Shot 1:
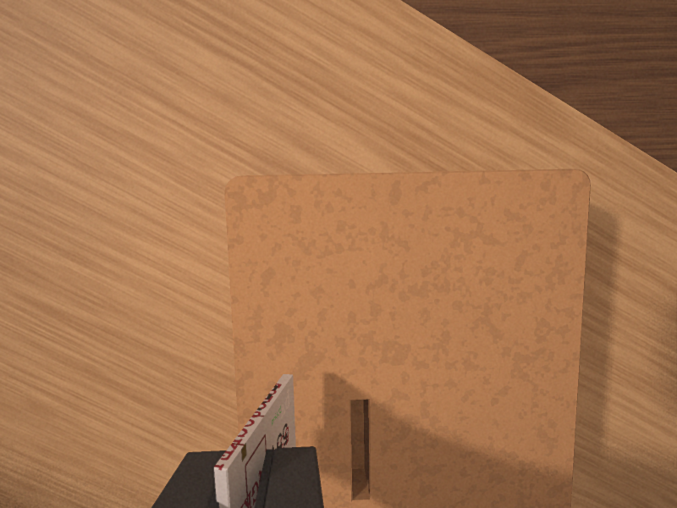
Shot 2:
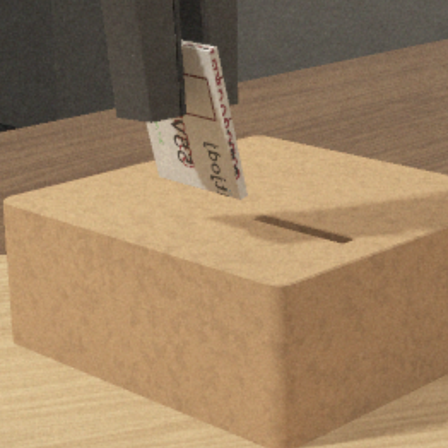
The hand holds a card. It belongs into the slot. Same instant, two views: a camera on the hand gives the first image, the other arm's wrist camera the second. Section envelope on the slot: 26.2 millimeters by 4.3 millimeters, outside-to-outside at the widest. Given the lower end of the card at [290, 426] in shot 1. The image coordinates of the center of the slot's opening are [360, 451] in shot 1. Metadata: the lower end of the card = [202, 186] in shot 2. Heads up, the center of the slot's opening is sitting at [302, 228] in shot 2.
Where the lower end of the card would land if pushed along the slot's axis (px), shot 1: [292, 404]
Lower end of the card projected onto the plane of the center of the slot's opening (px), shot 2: [204, 233]
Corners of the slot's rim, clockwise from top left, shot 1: [350, 400], [368, 399], [369, 500], [352, 501]
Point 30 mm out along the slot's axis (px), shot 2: [300, 85]
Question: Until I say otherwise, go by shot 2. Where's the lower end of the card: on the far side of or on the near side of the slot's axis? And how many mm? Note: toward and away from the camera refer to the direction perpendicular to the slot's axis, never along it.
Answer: Near side, 2 mm
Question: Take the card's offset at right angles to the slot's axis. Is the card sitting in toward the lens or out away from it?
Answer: in
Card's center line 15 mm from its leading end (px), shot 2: [187, 119]
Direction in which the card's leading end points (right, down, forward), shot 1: [0.20, -0.17, 0.96]
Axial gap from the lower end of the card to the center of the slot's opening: 10 mm
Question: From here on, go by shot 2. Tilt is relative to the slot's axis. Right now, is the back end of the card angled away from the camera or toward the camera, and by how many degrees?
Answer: Toward the camera, 11 degrees
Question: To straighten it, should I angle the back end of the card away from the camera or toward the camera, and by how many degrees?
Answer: Away from the camera, 11 degrees
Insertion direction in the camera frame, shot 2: [0.00, 0.96, 0.26]
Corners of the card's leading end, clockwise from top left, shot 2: [159, 177], [166, 173], [248, 196], [240, 200]
